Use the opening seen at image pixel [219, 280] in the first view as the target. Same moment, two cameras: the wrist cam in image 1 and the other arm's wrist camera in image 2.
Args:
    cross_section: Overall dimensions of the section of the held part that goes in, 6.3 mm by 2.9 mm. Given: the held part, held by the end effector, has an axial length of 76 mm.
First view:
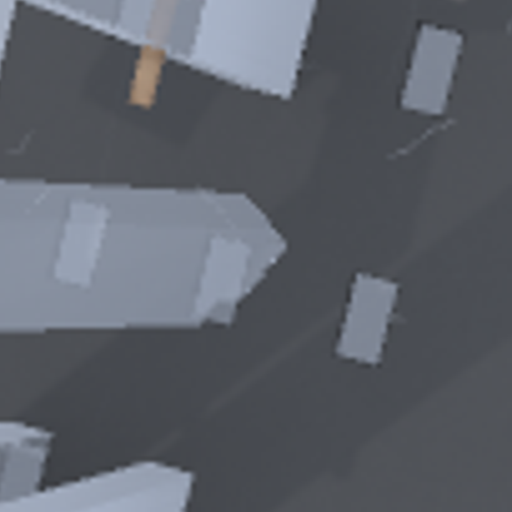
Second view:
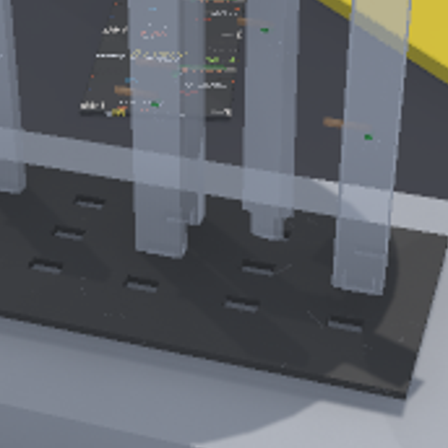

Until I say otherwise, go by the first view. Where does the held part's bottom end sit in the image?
(253, 260)
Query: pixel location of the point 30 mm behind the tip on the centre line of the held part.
(28, 257)
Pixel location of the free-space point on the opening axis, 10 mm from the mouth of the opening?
(191, 280)
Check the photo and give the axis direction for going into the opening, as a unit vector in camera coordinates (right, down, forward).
[0.24, 0.03, 0.97]
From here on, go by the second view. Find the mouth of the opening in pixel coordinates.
(257, 267)
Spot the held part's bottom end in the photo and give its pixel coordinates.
(266, 235)
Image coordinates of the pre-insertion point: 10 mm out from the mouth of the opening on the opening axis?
(258, 229)
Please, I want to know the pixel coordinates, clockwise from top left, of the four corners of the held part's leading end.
(250, 233), (260, 231), (282, 237), (272, 240)
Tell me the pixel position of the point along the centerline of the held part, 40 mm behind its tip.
(271, 43)
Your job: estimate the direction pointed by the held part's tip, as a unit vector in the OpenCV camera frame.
[0.00, 0.97, 0.26]
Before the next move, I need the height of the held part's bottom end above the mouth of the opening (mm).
12 mm
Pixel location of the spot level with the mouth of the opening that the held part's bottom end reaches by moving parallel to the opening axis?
(264, 283)
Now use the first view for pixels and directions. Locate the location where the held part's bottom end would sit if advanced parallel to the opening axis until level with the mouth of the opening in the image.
(284, 262)
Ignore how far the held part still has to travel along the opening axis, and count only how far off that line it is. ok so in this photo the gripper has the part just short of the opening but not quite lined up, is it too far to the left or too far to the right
too far to the right
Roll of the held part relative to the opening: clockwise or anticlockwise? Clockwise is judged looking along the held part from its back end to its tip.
clockwise
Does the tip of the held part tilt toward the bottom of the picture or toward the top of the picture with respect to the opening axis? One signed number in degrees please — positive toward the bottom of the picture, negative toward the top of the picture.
0
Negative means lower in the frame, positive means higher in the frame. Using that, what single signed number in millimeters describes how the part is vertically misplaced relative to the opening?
+2 mm
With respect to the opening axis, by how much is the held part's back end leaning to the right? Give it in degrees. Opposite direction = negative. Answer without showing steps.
-19
